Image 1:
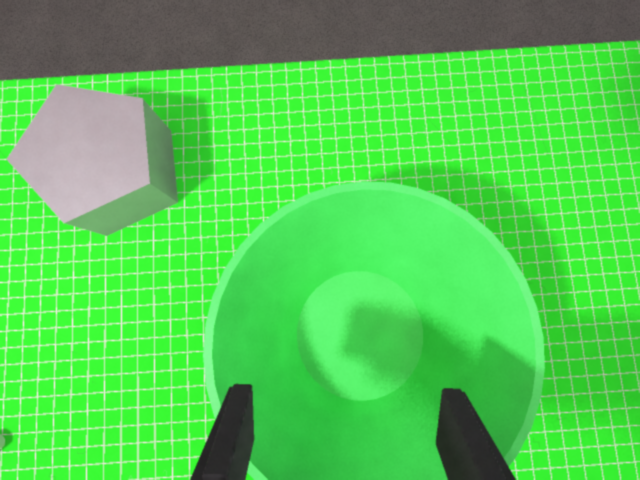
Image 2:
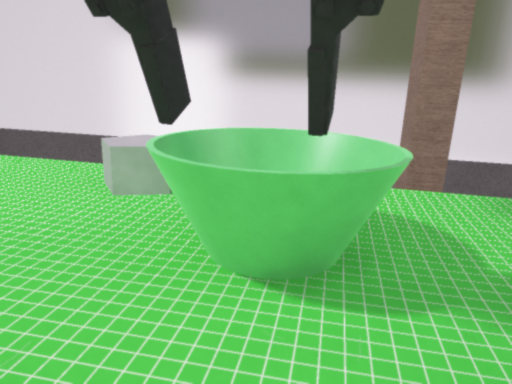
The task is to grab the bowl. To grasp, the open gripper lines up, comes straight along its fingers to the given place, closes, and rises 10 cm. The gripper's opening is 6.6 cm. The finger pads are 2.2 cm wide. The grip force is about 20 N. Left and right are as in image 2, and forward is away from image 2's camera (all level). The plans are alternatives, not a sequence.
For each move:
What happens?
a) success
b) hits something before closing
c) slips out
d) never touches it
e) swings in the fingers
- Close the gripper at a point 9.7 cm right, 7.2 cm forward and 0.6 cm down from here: d
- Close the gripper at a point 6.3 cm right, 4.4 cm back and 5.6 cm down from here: b
